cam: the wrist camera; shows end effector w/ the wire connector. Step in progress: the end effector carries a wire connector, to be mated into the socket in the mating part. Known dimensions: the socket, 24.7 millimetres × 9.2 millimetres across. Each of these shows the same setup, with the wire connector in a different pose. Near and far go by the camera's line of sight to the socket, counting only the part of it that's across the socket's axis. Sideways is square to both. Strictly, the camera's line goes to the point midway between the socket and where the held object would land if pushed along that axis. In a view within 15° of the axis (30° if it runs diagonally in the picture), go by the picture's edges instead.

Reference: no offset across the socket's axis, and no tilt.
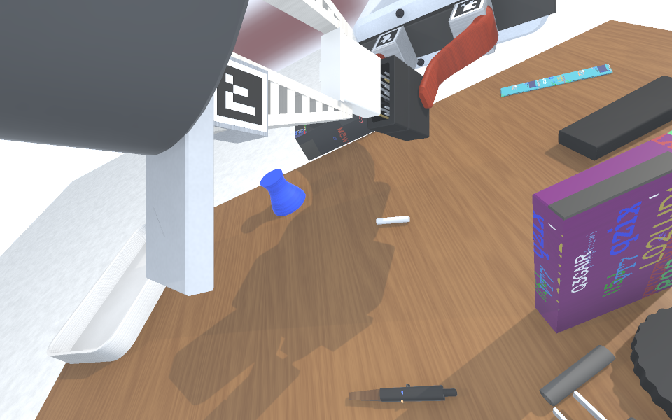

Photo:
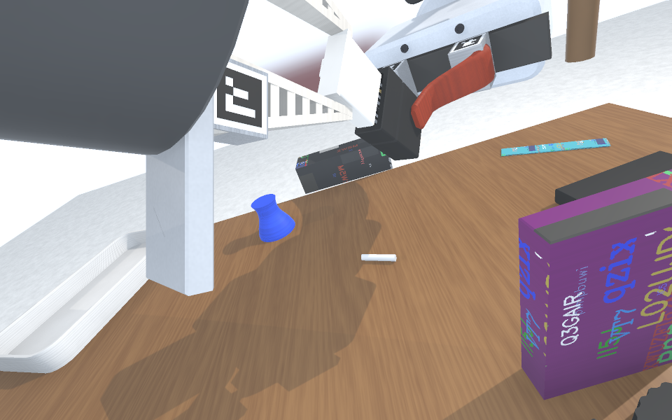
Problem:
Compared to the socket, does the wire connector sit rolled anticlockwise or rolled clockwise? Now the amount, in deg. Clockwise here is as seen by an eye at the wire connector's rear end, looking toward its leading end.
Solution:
0.0°
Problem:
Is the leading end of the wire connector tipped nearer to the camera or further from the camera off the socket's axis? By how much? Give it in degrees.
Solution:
Further, 2.1°
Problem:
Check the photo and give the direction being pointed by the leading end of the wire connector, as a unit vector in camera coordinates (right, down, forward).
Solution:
[0.57, 0.25, 0.78]

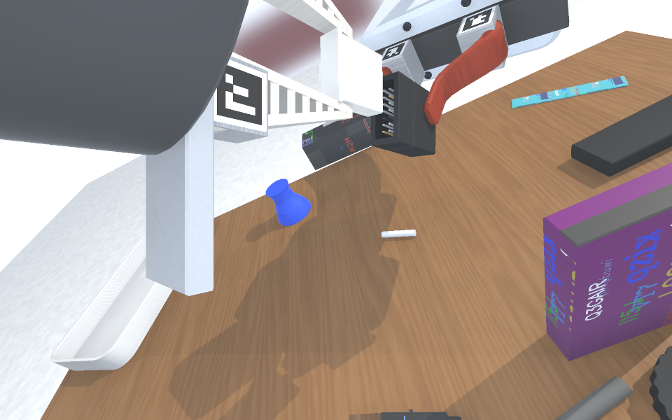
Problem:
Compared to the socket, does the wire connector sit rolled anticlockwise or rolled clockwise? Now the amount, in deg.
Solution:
0.0°
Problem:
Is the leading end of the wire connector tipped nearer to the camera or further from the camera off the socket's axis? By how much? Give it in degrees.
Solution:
Nearer, 0.4°
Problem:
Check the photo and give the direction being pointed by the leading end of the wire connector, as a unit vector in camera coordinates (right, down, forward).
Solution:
[0.69, -0.02, 0.72]

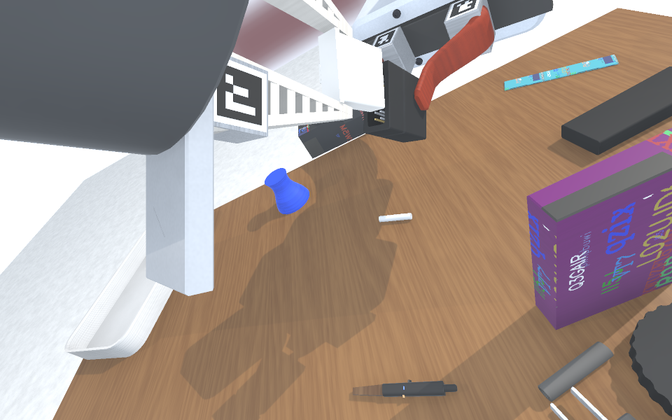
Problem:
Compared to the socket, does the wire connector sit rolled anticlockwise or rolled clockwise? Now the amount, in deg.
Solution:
0.0°
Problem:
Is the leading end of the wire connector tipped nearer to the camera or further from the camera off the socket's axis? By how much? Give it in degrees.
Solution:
Nearer, 1.1°
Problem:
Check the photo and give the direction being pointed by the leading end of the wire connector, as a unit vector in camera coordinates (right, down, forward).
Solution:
[0.71, -0.11, 0.70]

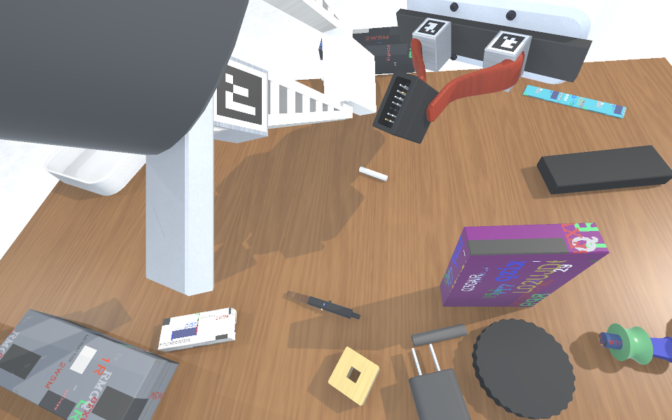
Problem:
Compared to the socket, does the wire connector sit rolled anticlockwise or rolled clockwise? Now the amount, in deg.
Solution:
Anticlockwise, 28.2°
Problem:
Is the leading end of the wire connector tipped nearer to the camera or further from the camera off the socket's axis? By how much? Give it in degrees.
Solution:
Further, 6.9°
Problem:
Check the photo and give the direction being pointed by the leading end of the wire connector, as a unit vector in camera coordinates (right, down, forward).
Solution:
[0.51, -0.07, 0.86]

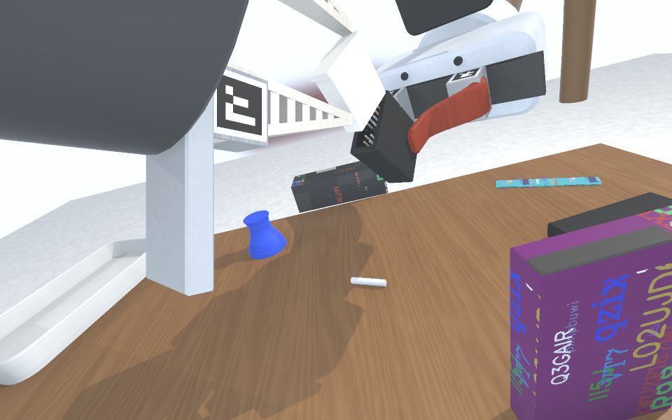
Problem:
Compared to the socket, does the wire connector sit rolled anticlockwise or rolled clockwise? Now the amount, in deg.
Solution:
Clockwise, 5.3°
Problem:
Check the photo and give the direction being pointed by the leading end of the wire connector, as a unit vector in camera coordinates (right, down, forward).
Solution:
[0.49, 0.61, 0.62]

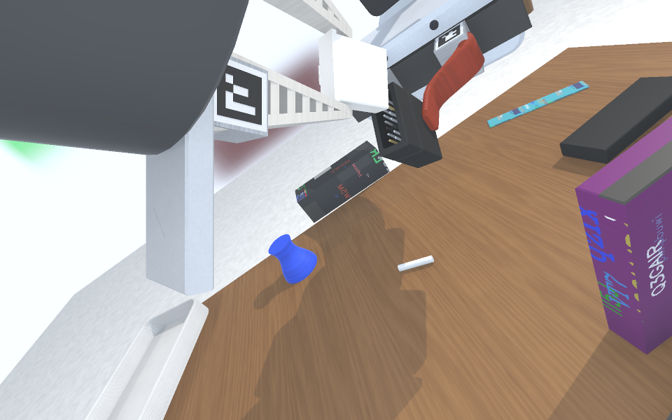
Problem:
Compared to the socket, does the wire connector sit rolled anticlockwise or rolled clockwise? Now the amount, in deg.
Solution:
Clockwise, 15.6°
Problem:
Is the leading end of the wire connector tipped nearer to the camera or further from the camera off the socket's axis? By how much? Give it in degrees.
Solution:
Nearer, 7.9°
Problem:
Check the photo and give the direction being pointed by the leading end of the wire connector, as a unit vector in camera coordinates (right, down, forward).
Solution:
[0.82, -0.06, 0.58]

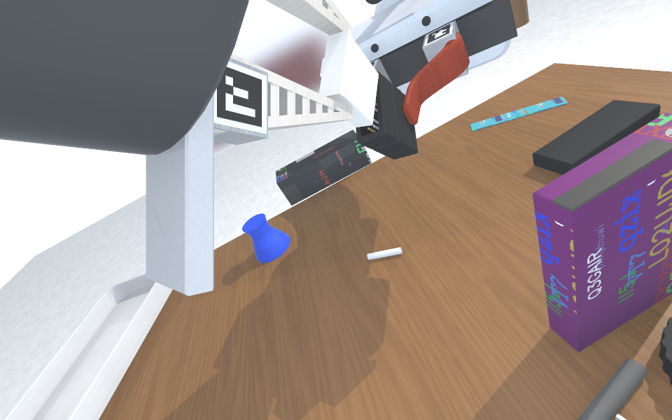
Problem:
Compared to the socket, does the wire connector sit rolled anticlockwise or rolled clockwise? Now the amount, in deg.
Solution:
Clockwise, 9.7°
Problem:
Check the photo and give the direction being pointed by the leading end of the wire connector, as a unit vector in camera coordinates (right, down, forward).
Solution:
[0.52, 0.22, 0.82]
